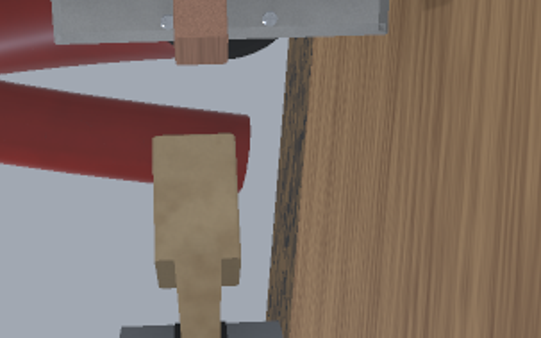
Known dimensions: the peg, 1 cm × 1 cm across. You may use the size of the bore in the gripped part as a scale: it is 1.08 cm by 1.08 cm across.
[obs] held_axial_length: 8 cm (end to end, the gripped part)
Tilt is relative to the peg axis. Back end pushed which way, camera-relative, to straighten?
Away from the camera.
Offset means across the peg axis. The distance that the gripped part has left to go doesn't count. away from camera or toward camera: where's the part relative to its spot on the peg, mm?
toward camera, 1.9 mm
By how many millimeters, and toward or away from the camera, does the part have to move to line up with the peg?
1.9 mm away from the camera.
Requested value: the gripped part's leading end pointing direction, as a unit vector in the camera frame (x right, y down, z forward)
[-0.04, -0.94, 0.33]
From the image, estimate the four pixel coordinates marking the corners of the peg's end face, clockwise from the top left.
(173, 38), (228, 36), (227, 63), (175, 65)
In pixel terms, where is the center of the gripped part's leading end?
(194, 152)
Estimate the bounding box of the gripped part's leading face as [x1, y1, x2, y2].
[152, 132, 235, 171]
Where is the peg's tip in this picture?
(201, 51)
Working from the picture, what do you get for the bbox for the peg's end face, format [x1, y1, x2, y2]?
[173, 36, 228, 65]
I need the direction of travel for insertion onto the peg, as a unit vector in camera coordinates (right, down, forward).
[-0.04, -0.96, 0.27]
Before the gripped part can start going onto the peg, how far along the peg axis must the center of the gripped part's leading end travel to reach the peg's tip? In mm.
21.4 mm
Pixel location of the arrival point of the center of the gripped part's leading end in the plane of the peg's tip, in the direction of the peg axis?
(190, 46)
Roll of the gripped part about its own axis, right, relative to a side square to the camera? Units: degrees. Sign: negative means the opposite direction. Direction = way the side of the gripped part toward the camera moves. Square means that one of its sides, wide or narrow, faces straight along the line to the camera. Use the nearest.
0
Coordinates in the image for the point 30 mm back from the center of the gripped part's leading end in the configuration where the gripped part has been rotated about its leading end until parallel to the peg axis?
(200, 316)
